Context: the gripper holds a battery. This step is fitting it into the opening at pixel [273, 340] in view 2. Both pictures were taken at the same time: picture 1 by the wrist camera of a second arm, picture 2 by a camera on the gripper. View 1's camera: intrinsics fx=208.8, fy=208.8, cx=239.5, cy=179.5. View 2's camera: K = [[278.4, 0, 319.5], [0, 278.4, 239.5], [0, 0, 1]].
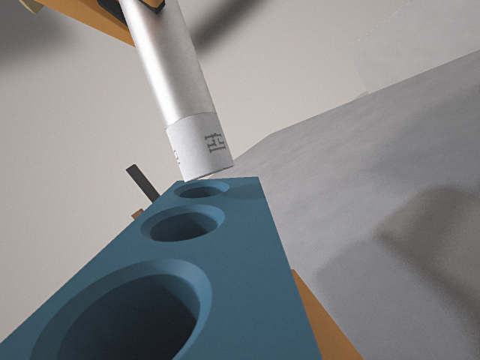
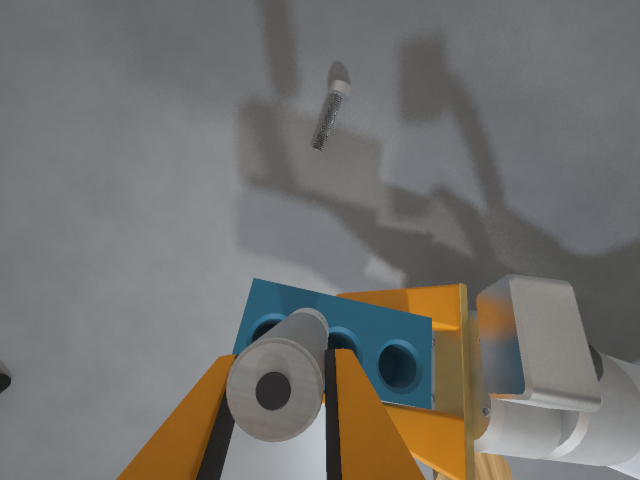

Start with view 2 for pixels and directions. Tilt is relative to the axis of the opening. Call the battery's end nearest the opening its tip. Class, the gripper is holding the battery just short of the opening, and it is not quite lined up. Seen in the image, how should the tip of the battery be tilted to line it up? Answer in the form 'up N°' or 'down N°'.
down 13.9°

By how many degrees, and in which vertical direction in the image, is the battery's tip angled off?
13.9° up

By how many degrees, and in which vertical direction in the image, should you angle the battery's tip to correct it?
13.9° down

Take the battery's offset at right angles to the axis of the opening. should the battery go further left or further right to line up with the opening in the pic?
further left

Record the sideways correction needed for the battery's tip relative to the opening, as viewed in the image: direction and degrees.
Left, 13.9°

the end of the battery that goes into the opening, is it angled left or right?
right

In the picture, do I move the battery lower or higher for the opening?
Move it lower in the picture.

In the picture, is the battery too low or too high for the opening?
It's too high in the picture.

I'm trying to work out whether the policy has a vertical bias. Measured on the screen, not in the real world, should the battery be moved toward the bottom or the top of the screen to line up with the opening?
Bottom
